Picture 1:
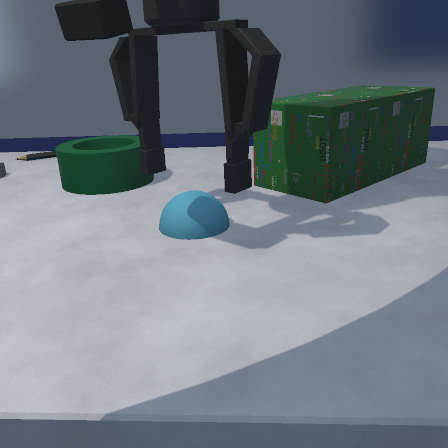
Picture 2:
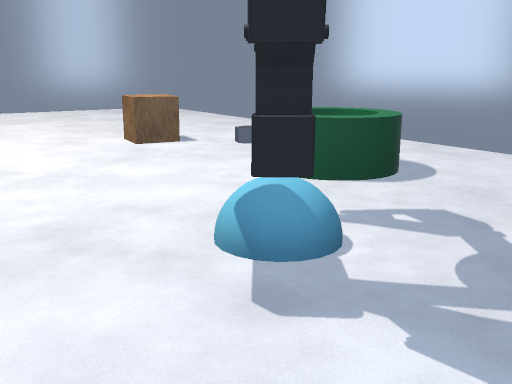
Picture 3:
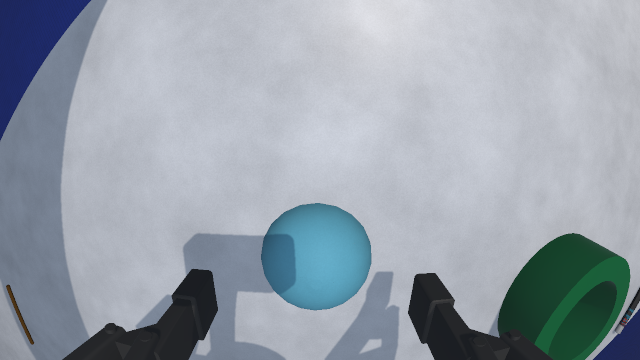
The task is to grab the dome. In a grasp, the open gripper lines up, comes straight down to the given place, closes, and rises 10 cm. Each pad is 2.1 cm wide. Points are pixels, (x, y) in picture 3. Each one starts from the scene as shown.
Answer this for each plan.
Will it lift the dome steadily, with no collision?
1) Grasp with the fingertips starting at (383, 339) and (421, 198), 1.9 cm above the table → No
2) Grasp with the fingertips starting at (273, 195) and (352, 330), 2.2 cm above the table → No
